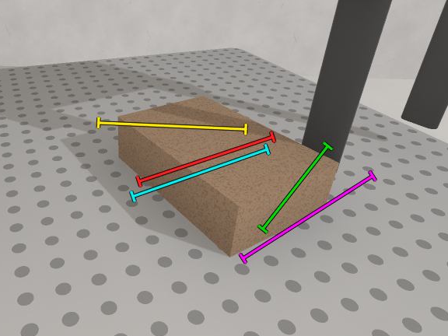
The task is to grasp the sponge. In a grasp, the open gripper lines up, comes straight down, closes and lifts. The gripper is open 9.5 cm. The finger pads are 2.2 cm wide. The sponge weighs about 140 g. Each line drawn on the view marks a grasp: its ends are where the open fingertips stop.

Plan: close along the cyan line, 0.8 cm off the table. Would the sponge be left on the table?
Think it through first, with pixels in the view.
Open fingertips: (132, 196) and (267, 149)
Way in: clear.
The fingers overlap it by 2.0 cm from their tips.
Width at the pads: 6.4 cm
Once gripped, the pads press on it head-on.
Weight: about 140 g
Center of mass: (213, 159), 0.1 cm horizontally from the middle of where it's gripped
The pads can hold that.
Answer: No.
